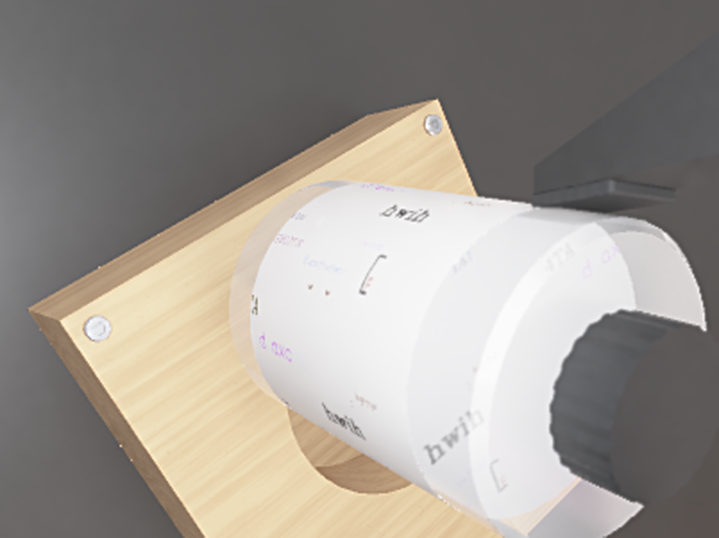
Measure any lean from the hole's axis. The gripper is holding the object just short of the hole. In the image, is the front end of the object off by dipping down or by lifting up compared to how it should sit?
up

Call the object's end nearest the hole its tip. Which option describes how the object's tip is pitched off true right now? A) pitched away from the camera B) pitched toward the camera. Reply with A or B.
B

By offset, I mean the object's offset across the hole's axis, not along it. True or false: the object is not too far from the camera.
True

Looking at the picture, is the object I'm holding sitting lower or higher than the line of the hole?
higher
